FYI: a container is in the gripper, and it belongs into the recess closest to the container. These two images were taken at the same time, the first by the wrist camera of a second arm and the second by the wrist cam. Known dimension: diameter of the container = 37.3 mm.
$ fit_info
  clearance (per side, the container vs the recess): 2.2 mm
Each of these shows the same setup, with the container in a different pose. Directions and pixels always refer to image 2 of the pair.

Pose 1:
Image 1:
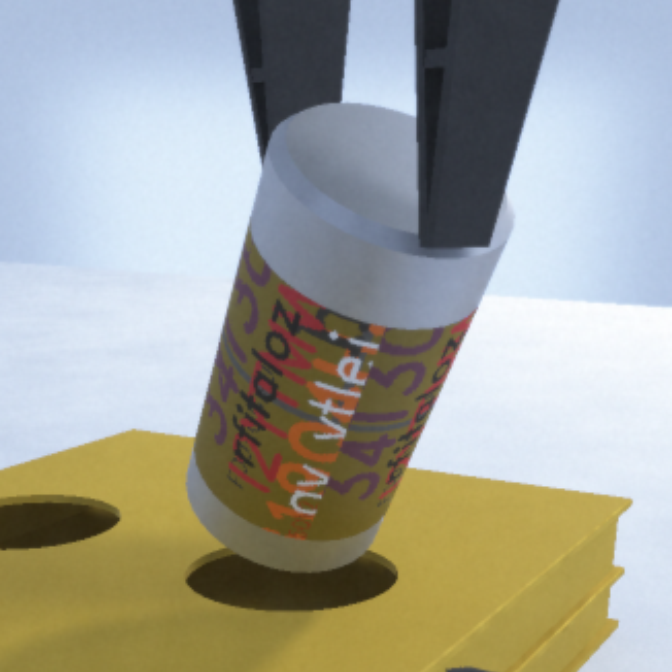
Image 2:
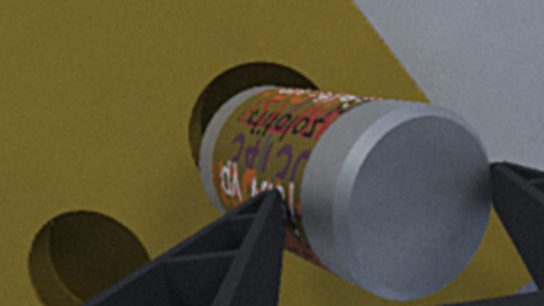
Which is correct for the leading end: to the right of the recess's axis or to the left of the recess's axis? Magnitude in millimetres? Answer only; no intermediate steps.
right, 1.9 mm
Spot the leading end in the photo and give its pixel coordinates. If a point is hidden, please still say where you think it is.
(263, 157)
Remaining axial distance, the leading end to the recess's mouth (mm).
14.6 mm

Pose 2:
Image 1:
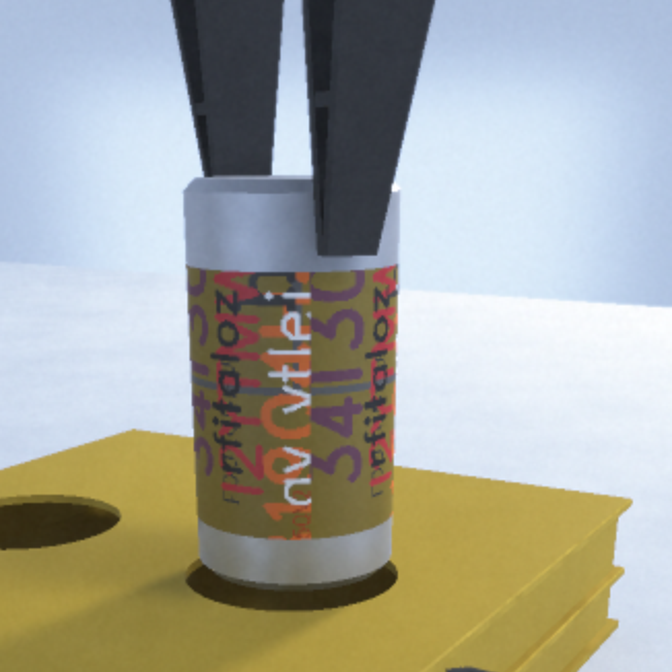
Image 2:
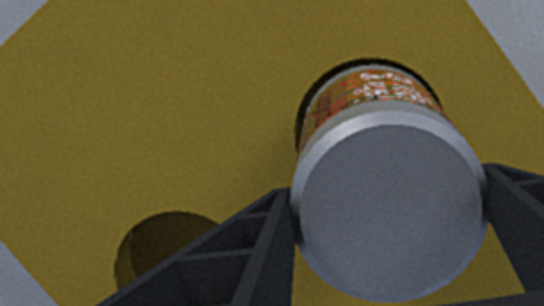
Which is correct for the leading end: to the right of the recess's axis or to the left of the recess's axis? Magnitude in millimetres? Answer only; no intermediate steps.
right, 0.4 mm
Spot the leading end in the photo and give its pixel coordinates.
(372, 132)
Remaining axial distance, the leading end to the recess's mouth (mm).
2.4 mm
